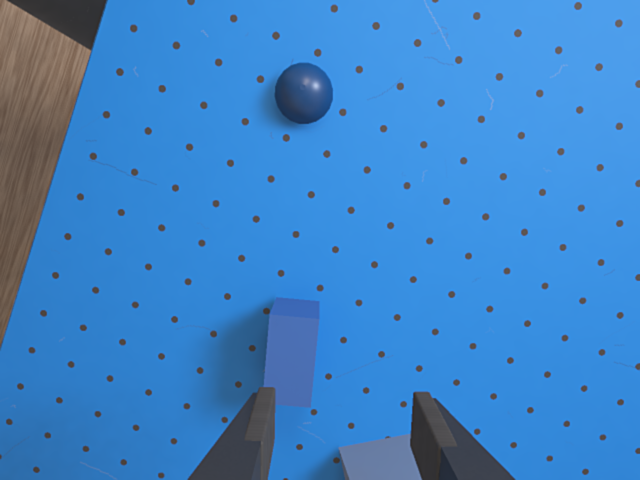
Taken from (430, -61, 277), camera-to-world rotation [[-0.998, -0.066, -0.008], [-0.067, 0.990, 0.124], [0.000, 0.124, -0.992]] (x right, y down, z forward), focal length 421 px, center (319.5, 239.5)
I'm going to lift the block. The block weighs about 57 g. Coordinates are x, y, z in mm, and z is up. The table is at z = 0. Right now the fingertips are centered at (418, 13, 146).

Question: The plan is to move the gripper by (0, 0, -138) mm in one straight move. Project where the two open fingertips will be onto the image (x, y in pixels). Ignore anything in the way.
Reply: (297, 301) and (366, 304)

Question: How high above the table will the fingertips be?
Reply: 8 mm

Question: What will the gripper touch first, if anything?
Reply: The block
